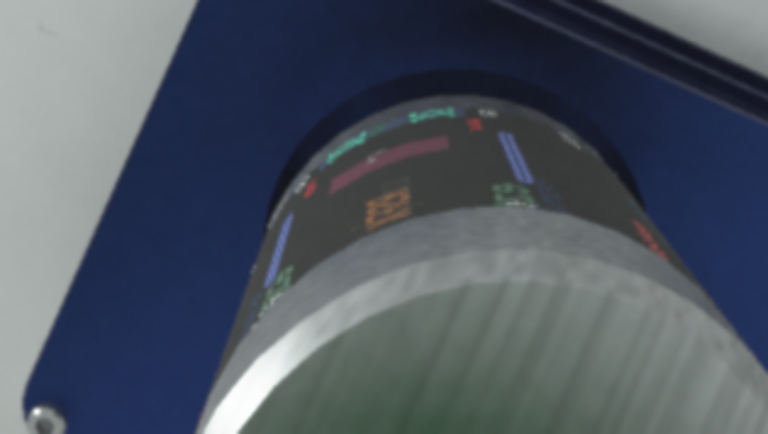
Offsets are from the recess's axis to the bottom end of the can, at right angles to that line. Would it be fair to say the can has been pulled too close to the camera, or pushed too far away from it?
pushed
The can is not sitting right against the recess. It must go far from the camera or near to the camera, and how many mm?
Near to the camera, by 2.0 mm.
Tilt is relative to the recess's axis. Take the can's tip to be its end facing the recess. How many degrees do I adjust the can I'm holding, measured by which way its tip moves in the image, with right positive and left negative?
5°
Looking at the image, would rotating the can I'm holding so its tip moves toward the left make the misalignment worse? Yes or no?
Yes
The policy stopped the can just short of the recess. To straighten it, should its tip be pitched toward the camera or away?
Its tip should be pitched toward the camera.
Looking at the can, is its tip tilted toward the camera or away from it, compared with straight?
away
